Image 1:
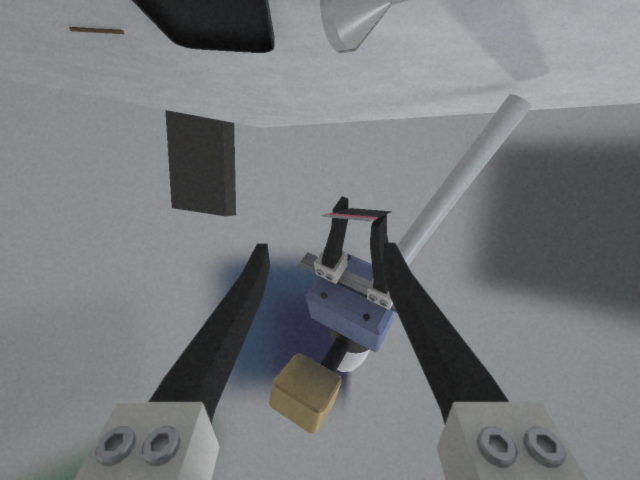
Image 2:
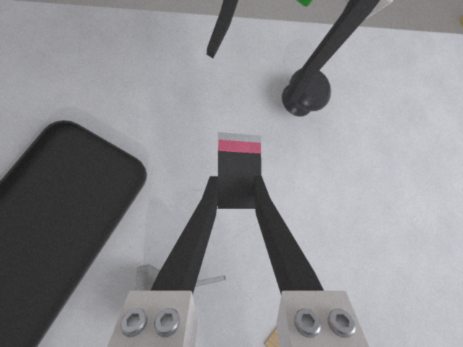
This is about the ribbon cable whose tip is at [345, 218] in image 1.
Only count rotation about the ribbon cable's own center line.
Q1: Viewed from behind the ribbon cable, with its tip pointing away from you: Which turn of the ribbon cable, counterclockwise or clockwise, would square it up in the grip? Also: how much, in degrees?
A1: 16 degrees counterclockwise
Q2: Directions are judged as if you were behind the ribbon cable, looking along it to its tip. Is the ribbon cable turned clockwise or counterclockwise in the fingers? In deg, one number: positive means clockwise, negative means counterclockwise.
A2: +16
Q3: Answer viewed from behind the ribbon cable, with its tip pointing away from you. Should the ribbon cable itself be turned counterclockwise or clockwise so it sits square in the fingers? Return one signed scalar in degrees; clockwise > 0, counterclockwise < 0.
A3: -16
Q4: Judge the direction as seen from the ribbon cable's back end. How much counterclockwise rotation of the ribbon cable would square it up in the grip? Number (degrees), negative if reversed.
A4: +16
